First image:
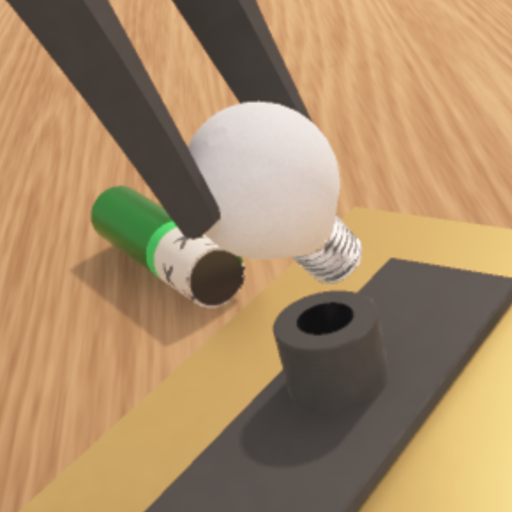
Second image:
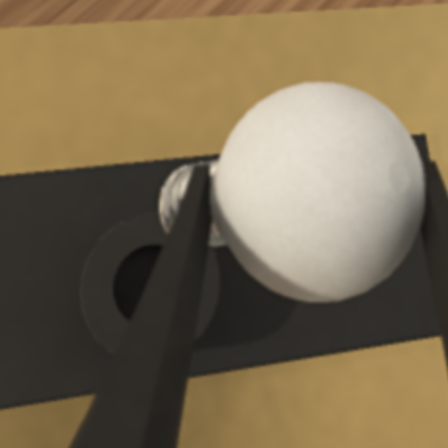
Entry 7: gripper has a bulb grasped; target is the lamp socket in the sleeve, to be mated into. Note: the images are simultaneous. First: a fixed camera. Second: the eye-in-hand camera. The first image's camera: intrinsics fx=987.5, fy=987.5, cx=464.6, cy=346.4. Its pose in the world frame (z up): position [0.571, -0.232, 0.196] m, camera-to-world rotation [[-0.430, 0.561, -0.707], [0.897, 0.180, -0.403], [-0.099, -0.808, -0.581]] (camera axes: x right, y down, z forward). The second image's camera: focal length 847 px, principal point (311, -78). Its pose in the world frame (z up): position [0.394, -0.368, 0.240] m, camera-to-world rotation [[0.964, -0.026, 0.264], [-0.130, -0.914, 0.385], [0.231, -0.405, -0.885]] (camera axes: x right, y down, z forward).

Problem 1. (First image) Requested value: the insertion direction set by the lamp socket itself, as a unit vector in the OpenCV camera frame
[0.10, 0.81, 0.58]

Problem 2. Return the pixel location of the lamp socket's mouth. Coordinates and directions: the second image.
(152, 285)

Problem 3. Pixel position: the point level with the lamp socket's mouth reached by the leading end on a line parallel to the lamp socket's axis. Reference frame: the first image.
(352, 339)

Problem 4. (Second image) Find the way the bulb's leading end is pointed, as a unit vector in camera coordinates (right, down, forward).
[-0.70, 0.30, 0.64]

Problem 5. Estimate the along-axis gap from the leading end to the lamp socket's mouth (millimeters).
22.7

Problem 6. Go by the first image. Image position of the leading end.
(336, 259)

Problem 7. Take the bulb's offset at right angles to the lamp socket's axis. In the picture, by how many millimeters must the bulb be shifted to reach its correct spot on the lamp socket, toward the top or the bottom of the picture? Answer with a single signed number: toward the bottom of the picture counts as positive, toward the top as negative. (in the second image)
+12.3 mm

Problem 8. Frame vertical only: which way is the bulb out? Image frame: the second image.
Toward the top

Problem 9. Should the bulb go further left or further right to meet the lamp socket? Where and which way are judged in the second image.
left

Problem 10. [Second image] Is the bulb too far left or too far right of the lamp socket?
right

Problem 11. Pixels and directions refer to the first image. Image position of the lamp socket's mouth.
(325, 318)

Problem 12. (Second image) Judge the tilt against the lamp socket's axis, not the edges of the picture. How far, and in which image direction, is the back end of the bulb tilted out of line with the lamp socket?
31.3° to the right

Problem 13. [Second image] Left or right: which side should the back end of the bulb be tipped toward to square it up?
Left

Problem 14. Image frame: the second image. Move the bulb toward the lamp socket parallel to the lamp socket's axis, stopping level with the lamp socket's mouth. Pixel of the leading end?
(178, 218)

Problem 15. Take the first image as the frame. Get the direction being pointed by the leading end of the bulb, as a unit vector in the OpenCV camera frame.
[0.36, 0.41, 0.84]

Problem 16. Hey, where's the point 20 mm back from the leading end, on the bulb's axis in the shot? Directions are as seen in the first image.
(292, 213)

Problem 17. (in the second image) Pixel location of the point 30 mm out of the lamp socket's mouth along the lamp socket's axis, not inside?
(164, 280)

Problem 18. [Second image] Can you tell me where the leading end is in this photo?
(189, 205)

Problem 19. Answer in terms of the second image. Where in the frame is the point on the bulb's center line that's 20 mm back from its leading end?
(265, 195)

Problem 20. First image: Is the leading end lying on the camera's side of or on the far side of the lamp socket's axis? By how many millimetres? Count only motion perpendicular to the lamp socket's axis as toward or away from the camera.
11.7 mm to the camera's side
